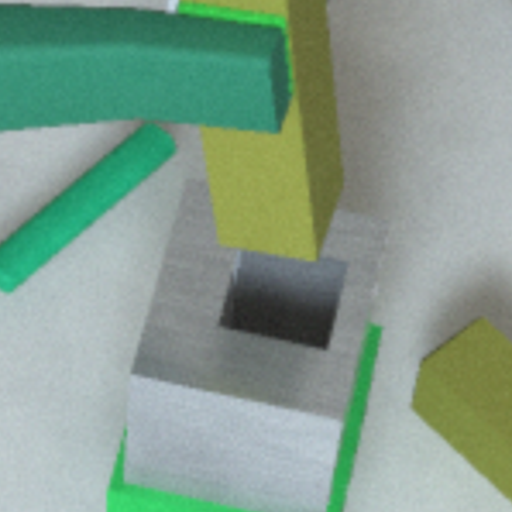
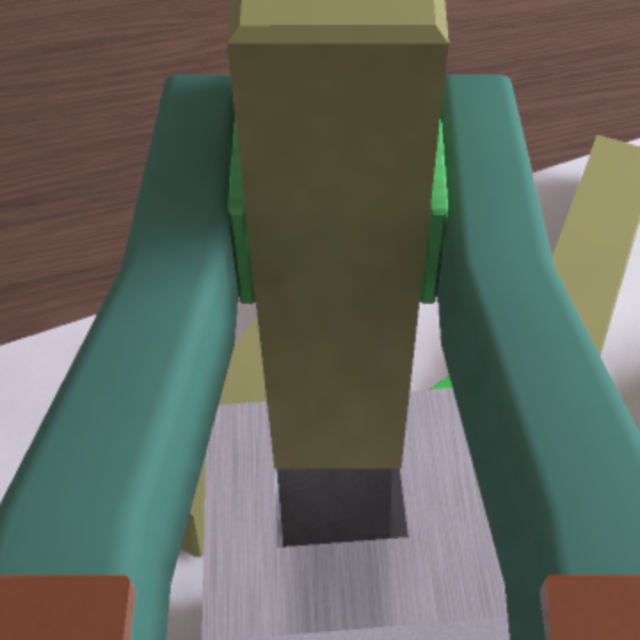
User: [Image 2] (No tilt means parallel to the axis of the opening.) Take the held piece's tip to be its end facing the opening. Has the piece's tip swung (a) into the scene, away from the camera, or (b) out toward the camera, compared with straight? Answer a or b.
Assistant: a
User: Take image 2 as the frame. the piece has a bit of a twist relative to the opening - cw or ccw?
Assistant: cw
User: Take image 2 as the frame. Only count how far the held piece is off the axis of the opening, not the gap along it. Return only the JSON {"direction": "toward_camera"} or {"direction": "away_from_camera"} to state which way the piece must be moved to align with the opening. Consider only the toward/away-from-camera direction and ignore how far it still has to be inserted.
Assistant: {"direction": "away_from_camera"}
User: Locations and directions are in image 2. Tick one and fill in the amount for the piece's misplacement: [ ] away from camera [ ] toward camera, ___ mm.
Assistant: Toward camera, 2.6 mm
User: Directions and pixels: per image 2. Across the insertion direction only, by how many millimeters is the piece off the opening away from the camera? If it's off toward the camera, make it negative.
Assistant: -2.6 mm
